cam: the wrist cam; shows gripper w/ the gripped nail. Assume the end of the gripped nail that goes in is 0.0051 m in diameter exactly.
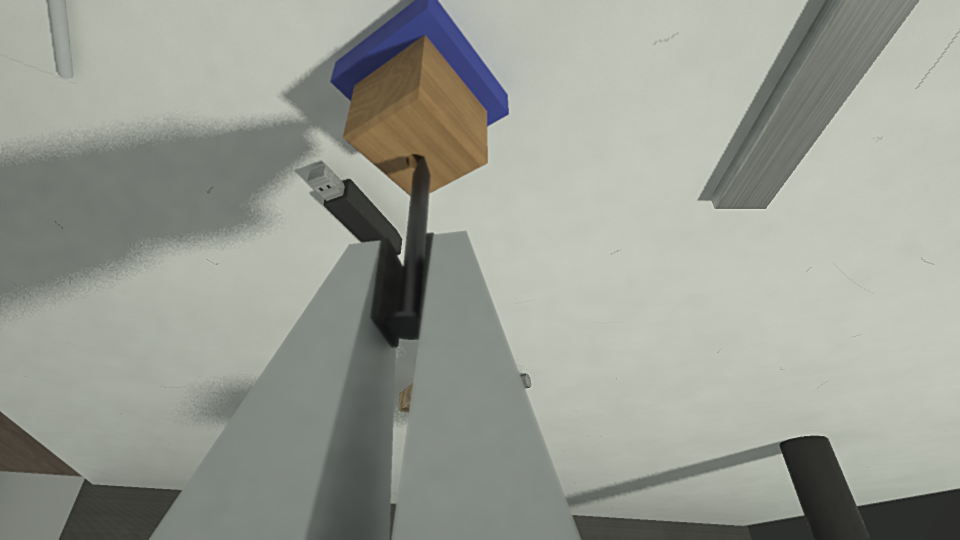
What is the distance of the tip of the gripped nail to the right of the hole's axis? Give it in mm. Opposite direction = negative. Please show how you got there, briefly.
Tip at [423, 156], hole at [415, 161]
Gap along the axis ≈ 0.2 mm
Pushed straight in, it lands at [423, 156]
Its miss has a component of 7.1 px to the right
Scale that way ≈ 3.52 px/mm
Offset = 7.1 / 3.52 = 2.0 mm
=> 2.0
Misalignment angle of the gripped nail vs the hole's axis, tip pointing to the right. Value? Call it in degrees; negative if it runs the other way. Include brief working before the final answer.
Tip at [423, 156]
50 mm back along its center line: [410, 308]
If it were straight, that would be at [410, 308]
The difference has a component of 0.0 px to the left
At about 4.45 px/mm, that's 0.0 / 4.45 = 0.0 mm
Its back end leans asin(0.0 / 50) = 0° that way
=> 0
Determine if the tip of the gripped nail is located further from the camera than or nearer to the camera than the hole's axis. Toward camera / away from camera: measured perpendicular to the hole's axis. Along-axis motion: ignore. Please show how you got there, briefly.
Tip at [423, 156], hole at [415, 161]
Gap along the axis ≈ 0.2 mm
Pushed straight in, it lands at [423, 156]
Its miss has a component of 5.9 px nearer to the camera
Scale that way ≈ 2.63 px/mm
Offset = 5.9 / 2.63 = 2.2 mm
=> nearer
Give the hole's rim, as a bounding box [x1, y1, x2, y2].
[405, 153, 425, 168]
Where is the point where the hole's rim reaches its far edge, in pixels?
[415, 168]
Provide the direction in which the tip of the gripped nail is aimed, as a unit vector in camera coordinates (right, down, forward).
[0.00, -0.82, 0.57]
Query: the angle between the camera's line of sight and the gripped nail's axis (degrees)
42 deg
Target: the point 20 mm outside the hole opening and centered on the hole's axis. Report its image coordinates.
[410, 213]
